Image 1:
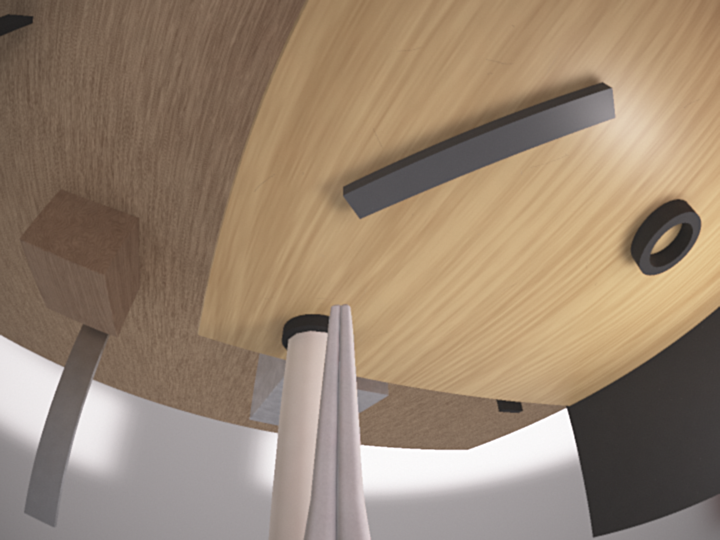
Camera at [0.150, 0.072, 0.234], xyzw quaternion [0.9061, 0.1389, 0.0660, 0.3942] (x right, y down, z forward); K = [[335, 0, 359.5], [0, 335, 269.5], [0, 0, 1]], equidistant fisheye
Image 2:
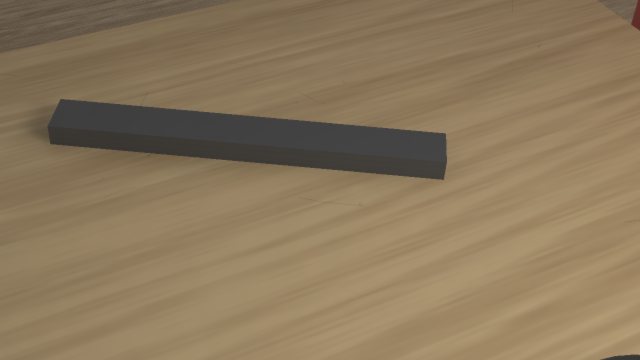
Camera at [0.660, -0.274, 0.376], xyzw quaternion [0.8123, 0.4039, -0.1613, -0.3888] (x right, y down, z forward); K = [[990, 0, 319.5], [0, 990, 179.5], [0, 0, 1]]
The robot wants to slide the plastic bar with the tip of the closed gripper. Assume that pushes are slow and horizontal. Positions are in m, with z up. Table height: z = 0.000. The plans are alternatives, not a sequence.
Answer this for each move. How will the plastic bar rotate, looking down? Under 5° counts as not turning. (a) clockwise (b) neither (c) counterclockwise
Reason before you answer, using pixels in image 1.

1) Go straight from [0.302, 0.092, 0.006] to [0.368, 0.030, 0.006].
Center of mass: [485, 145]
Path: [566, 61] to [583, 158]
Looking along the push, its line passes 0.084 m left of the center of mass.
Pushing on the left turns it clockwise.
Answer: a

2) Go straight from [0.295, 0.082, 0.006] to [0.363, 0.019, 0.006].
Center of mass: [485, 145]
Path: [554, 67] to [572, 165]
Looking along the push, its line passes 0.072 m left of the center of mass.
Pushing on the left turns it clockwise.
Answer: a

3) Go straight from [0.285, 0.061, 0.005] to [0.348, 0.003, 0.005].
Center of mass: [485, 145]
Path: [531, 83] to [552, 172]
Looking along the push, its line passes 0.051 m left of the center of mass.
Pushing on the left turns it clockwise.
Answer: a

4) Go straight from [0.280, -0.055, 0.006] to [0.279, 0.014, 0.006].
Center of mass: [485, 145]
Path: [458, 201] to [496, 133]
Looking along the push, its line passes 0.004 m right of the center of mass.
That leaves almost no lever to turn it.
Answer: b

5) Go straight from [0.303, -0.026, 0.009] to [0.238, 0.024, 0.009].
Center of mass: [485, 145]
Path: [497, 183] to [457, 101]
Looking along the push, its line passes 0.005 m left of the center of mass.
Pushing on the left turns it clockwise.
Answer: a

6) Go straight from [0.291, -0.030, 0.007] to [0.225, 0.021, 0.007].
Center of mass: [485, 145]
Path: [483, 182] to [437, 98]
Looking along the push, its line passes 0.015 m left of the center of mass.
Pushing on the left turns it clockwise.
Answer: a

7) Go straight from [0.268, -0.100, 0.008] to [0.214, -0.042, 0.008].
Center of mass: [485, 145]
Path: [423, 235] to [391, 166]
Looking along the push, its line passes 0.075 m left of the center of mass.
Pushing on the left turns it clockwise.
Answer: a
